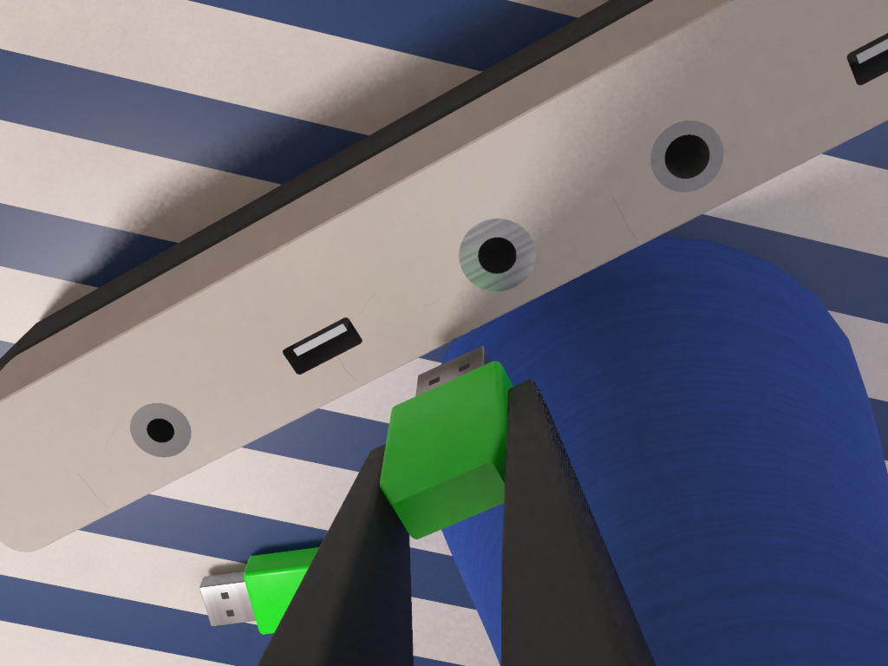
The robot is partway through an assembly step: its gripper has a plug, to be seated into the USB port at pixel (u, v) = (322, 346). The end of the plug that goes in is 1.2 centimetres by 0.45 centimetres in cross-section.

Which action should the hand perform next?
Twist the plug 2° counterclockwise, as seen from its rear end. Move the plug 22.2 mm left. Then slide it straight in.
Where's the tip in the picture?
(456, 371)
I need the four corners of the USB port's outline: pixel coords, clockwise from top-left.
(280, 350), (347, 316), (363, 342), (298, 376)
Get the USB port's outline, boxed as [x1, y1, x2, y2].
[280, 316, 363, 376]
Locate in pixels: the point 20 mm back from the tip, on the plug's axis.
(454, 427)
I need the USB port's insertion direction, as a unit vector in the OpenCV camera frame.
[0.01, -0.39, 0.92]
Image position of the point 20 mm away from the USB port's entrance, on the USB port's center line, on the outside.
(305, 401)
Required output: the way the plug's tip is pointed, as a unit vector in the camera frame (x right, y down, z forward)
[0.02, -0.38, 0.93]
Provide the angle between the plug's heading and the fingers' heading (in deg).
1
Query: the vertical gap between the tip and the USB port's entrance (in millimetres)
1.1
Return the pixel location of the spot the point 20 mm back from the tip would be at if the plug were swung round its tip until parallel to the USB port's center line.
(455, 429)
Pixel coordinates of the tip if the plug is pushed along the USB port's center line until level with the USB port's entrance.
(456, 368)
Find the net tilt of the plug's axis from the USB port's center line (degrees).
1
